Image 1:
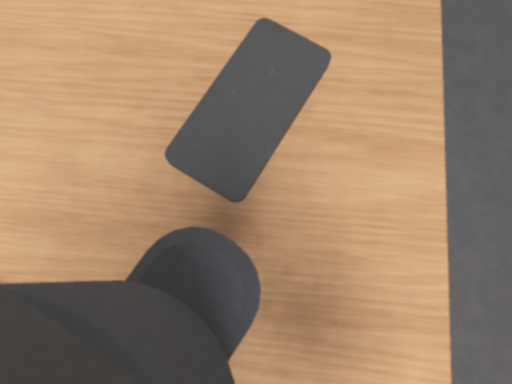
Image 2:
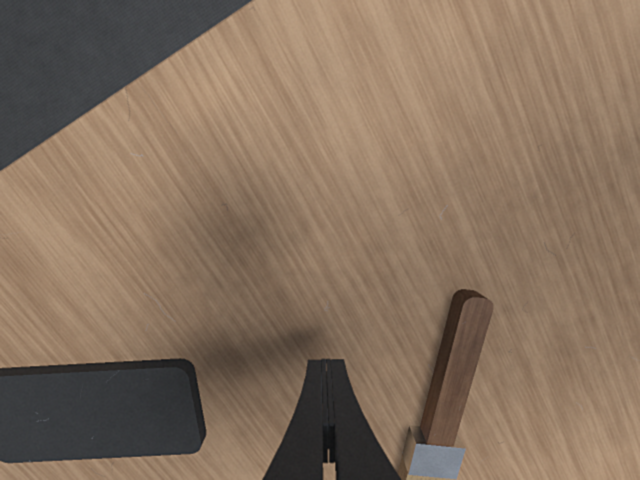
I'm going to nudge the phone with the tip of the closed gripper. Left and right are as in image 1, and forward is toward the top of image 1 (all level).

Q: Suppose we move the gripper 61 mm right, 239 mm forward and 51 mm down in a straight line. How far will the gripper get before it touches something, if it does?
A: About 183 mm
